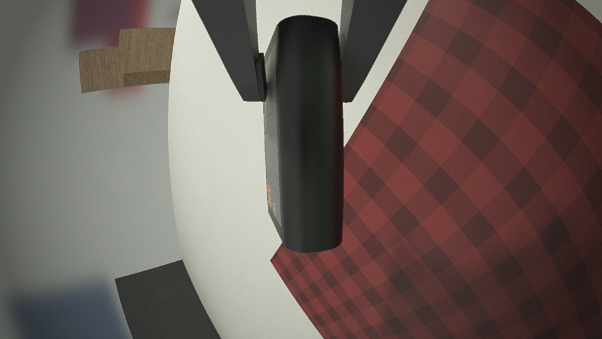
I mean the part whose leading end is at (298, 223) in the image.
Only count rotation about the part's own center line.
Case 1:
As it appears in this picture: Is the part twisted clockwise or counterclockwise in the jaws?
counterclockwise
